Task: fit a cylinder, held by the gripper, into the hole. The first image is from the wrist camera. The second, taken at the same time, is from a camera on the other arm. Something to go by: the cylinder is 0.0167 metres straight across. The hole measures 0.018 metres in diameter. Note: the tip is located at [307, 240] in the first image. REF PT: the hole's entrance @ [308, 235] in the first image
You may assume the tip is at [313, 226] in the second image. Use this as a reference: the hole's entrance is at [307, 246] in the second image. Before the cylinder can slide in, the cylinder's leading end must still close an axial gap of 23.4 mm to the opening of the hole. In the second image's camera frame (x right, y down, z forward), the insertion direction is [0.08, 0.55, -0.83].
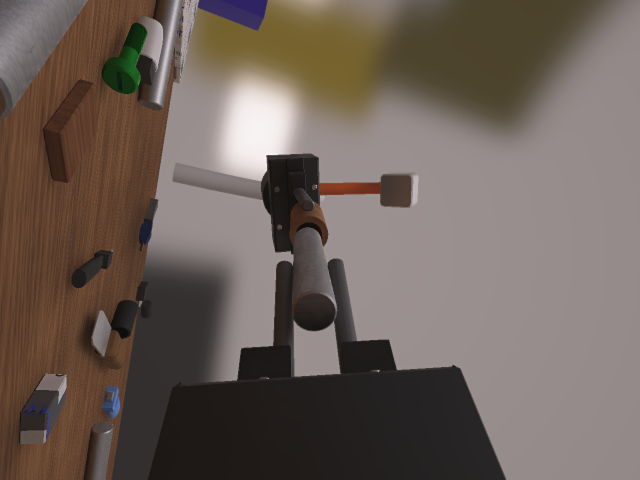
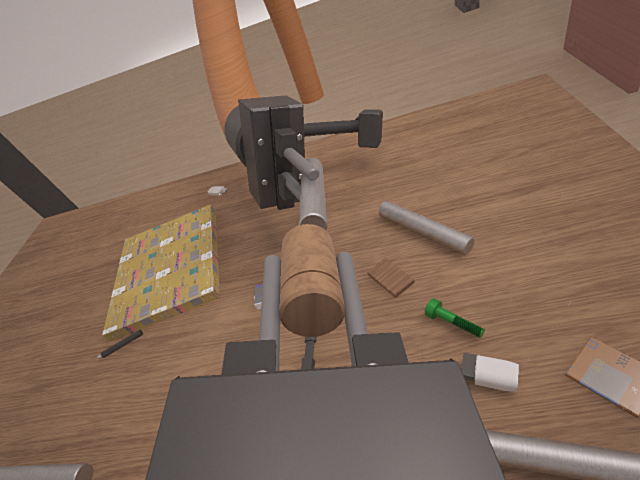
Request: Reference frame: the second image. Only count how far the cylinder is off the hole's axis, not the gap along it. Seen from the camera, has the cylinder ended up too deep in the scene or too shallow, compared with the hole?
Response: Too deep
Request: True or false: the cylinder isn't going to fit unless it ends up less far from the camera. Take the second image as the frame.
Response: True
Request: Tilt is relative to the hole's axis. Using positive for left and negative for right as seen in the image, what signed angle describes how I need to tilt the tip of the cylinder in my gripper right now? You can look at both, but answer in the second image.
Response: -3°
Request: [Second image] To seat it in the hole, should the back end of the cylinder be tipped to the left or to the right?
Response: left
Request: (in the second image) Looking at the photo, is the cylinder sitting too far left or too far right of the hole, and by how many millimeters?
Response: Too far right, 4.0 mm
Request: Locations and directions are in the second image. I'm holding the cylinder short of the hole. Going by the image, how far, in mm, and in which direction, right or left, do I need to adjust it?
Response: 4.0 mm, left
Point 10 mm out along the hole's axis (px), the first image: [309, 239]
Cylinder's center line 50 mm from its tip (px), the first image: [310, 268]
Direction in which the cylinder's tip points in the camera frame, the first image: [-0.07, -0.30, 0.95]
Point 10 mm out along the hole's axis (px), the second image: [306, 236]
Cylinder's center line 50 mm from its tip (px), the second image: [312, 190]
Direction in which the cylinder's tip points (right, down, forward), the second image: [0.03, 0.55, -0.83]
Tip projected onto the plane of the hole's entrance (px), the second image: [315, 248]
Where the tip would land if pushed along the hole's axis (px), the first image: [306, 229]
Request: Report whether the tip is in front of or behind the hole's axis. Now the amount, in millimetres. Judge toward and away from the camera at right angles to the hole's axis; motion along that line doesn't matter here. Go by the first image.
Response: In front, 4.2 mm
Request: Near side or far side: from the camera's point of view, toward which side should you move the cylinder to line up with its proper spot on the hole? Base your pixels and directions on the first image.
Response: Far side
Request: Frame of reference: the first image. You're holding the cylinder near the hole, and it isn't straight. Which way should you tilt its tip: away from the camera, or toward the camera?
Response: toward
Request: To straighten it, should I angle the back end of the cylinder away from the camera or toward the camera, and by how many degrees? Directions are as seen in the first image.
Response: Away from the camera, 3 degrees
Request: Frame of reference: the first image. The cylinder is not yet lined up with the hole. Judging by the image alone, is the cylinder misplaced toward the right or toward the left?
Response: Toward the left
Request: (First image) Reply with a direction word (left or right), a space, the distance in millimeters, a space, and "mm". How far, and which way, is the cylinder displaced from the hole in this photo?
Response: left 1.3 mm
